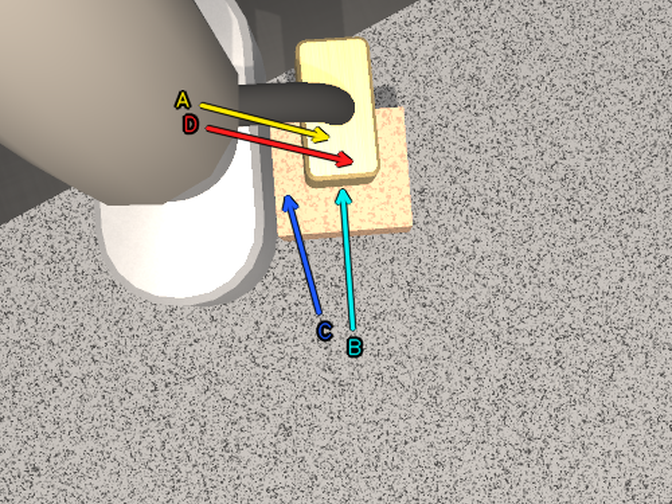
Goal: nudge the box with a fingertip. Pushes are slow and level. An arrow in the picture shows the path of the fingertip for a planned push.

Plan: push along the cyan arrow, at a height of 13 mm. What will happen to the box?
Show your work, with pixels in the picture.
The push goes from (352, 328) to (342, 191).
In the picture, it goes mostly up.
The center of mass is at (341, 176).
The push's line passes through the center of mass.
Pushing up, through the center of mass, slides it with almost no turn.
Answer: It slides along with almost no turn.
